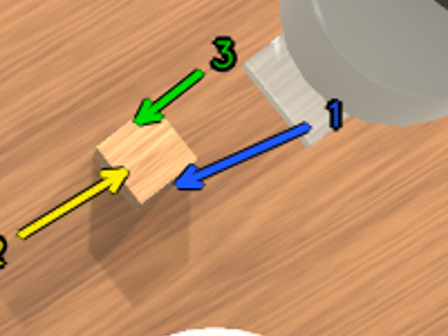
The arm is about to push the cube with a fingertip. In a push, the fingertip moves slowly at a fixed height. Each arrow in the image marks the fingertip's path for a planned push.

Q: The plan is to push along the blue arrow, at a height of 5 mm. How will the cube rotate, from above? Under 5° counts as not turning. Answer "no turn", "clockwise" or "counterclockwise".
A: clockwise
